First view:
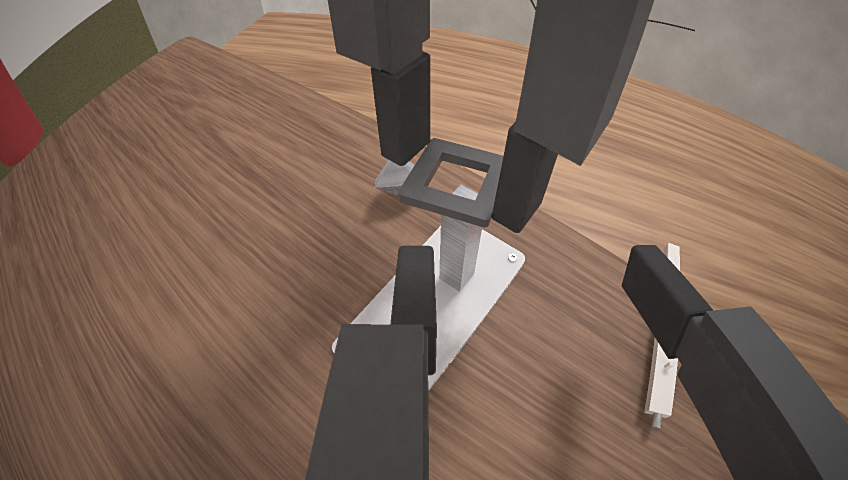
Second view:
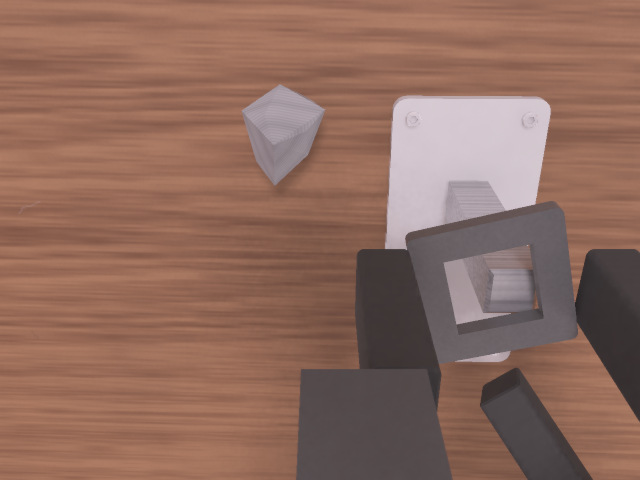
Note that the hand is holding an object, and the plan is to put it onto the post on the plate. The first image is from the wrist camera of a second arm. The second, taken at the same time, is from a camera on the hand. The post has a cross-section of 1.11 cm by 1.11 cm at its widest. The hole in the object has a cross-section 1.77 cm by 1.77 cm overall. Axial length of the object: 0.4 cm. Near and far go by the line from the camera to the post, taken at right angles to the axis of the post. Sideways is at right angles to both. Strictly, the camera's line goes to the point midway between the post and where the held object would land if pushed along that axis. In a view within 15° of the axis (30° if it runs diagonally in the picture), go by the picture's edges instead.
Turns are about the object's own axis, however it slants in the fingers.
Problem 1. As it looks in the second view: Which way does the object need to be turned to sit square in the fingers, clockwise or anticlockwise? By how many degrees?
Clockwise, 15 deg

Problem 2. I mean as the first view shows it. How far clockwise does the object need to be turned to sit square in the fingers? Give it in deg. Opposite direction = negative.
15

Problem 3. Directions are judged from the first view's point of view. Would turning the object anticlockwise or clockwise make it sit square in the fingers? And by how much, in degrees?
Clockwise, 15 deg
